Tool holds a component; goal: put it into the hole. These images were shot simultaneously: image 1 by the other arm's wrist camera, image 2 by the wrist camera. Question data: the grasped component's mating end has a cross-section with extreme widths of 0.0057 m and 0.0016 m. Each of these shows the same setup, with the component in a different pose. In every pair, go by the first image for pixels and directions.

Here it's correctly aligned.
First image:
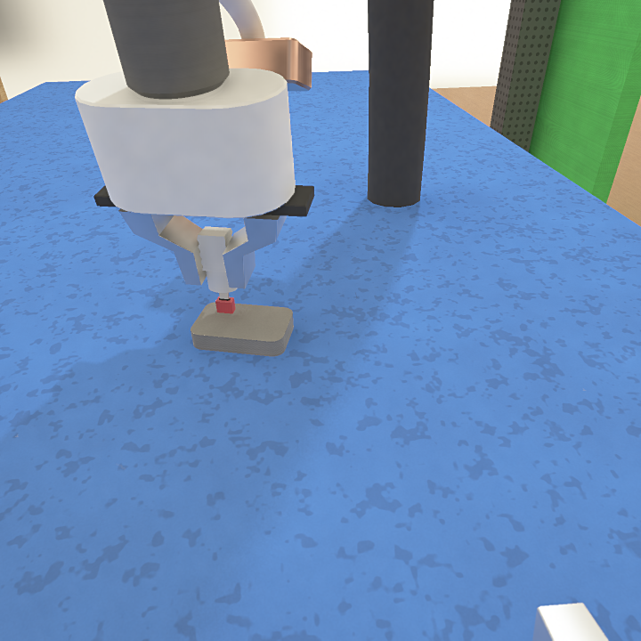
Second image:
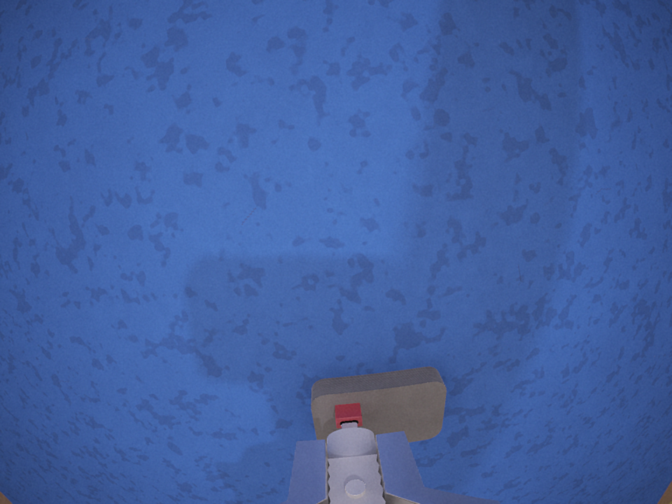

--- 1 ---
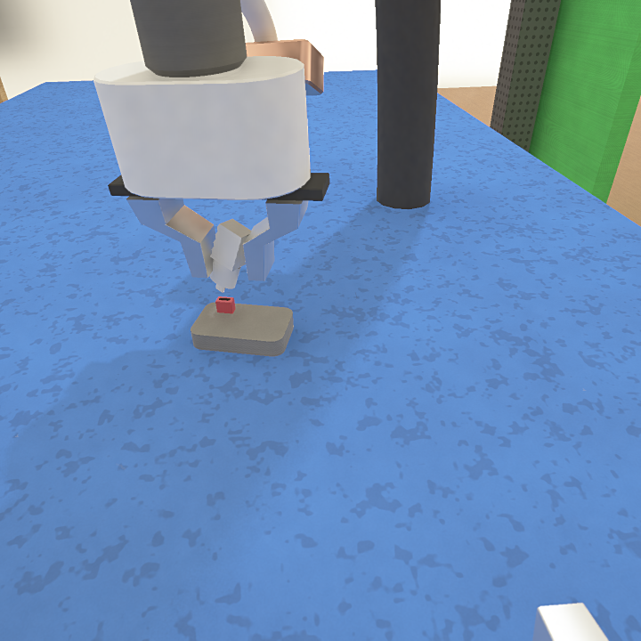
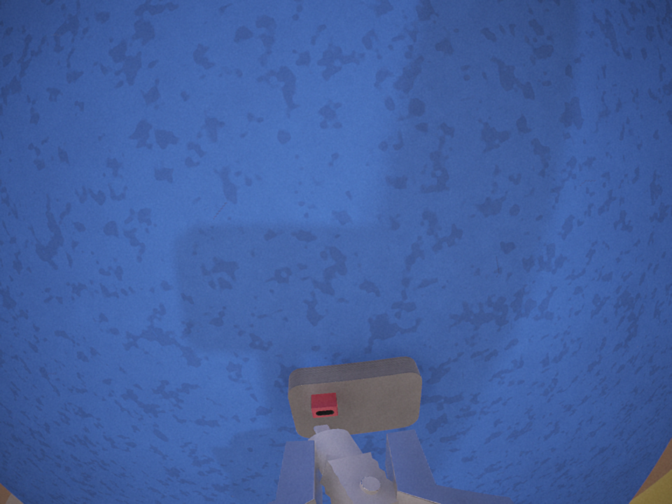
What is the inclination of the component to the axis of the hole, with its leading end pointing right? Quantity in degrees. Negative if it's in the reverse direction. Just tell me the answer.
-19

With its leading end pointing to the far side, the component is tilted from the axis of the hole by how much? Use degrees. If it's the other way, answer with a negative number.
9
